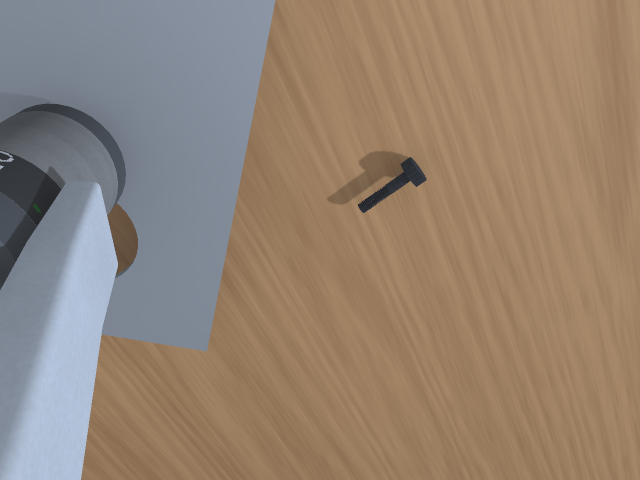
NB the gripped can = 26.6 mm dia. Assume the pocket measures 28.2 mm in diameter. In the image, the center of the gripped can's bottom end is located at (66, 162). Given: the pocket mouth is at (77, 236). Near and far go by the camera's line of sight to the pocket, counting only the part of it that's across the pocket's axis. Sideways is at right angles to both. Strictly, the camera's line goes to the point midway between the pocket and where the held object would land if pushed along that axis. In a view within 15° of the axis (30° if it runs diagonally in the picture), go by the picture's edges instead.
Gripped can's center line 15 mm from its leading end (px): (36, 189)
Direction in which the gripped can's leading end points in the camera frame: [0.00, -0.47, 0.88]
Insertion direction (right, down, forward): [-0.03, -0.53, 0.85]
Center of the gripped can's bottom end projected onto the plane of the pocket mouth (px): (70, 157)
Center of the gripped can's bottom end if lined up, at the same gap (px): (74, 242)

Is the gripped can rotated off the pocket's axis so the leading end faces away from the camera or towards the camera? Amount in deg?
2° away

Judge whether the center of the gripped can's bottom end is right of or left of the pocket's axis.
Left

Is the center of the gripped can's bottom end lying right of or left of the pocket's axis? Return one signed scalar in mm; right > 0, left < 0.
-11.0

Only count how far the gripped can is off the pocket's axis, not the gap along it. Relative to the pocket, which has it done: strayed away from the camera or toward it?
toward
